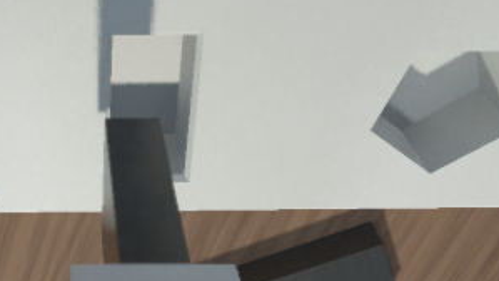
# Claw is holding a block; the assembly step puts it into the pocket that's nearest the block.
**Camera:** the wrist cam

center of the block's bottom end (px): (128, 178)
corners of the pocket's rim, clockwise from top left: (113, 37), (198, 36), (184, 177), (108, 178)
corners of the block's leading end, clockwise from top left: (104, 117), (159, 116), (151, 233), (101, 234)
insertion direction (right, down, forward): [-0.02, -0.55, 0.84]
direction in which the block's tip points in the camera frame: [-0.02, -0.54, 0.84]
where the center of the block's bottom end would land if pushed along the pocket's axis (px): (121, 125)
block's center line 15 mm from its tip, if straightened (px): (134, 221)
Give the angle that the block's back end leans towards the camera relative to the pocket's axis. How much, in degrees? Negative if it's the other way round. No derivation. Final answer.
0
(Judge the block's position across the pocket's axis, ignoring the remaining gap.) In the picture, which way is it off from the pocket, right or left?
left
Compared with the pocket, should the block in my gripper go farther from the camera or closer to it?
It should go closer to the camera.
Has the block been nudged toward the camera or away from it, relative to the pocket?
Away from it
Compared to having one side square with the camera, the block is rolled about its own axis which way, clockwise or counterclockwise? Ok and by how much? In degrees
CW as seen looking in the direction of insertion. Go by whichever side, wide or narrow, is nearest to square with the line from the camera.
9° clockwise
